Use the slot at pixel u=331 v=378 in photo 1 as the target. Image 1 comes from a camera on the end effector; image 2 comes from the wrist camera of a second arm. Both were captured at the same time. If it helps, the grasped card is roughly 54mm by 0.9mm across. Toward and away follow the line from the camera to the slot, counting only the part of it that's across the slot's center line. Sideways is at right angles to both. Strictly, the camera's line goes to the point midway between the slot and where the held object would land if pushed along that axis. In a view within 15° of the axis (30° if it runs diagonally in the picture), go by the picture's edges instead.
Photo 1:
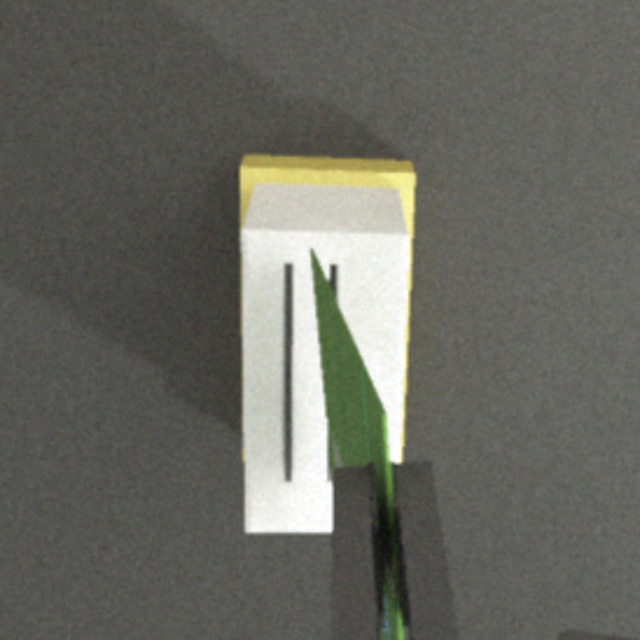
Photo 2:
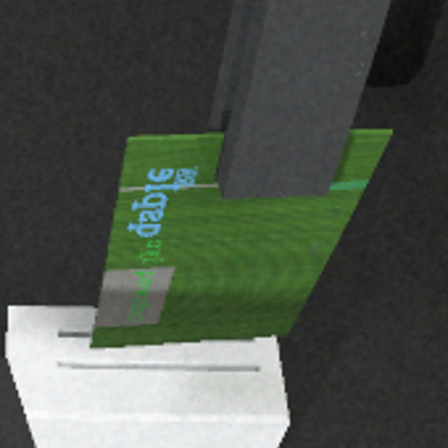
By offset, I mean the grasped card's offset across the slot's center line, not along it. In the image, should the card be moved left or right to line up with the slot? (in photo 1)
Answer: Right

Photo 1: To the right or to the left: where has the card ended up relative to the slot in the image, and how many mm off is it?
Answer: To the left, 2.2 mm

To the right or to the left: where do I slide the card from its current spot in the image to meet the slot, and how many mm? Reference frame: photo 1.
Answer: To the right, 2.2 mm

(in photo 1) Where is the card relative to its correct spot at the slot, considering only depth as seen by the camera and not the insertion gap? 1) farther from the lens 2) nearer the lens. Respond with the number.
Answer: 2

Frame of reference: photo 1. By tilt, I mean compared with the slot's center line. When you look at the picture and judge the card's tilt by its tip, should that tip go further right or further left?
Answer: The tip should go further right.

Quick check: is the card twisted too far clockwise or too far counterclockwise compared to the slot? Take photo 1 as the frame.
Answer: counterclockwise
